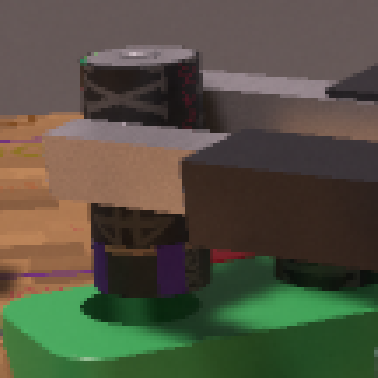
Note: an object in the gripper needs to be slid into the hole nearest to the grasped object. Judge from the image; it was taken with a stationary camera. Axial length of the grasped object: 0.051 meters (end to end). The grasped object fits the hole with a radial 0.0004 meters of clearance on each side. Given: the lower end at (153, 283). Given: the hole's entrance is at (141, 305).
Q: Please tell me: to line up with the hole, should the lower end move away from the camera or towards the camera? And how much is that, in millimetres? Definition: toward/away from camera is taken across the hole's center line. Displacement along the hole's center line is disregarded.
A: Hard to tell from this view: somewhere between 5.0 mm towards and 6.0 mm away. I'd look again from closer, or from another side.
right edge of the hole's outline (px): (201, 303)
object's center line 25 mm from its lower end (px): (147, 171)
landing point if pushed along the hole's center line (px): (154, 307)
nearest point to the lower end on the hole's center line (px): (140, 280)
